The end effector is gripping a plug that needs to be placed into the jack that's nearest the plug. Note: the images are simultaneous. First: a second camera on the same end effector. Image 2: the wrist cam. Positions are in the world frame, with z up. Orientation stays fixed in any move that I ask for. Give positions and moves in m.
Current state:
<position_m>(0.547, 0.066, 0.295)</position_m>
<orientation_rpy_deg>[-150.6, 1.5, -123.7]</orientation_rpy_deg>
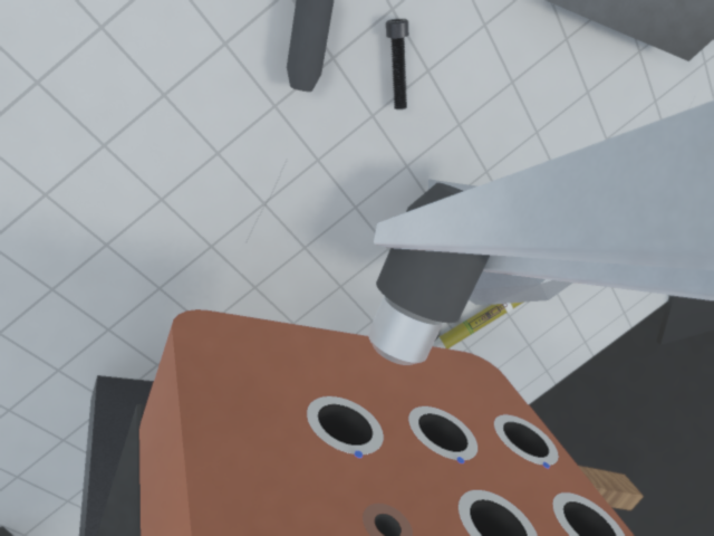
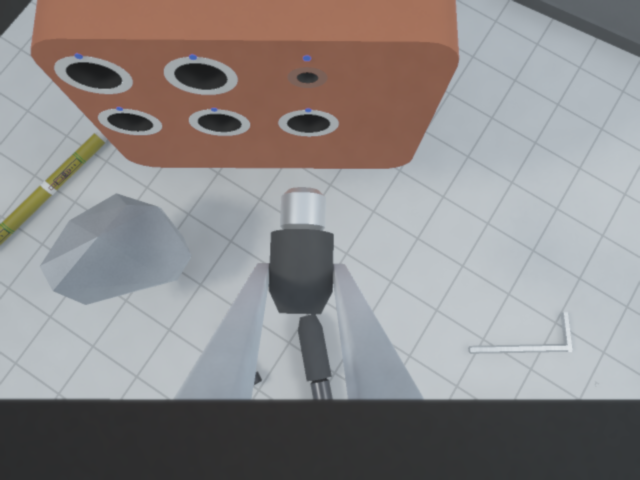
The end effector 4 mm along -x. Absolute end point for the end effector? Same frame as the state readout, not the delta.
(0.543, 0.066, 0.295)
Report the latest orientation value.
[-150.6, 1.5, -123.7]
